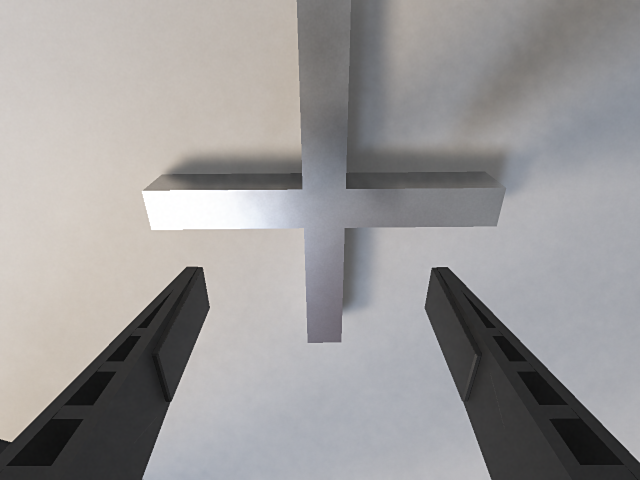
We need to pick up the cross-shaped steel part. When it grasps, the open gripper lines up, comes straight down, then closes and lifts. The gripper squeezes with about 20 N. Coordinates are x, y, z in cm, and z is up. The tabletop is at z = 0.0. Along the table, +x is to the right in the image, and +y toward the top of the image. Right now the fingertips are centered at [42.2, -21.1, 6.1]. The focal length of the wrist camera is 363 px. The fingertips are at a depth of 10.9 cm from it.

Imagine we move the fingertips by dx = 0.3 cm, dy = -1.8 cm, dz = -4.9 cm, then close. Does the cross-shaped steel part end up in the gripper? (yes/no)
yes
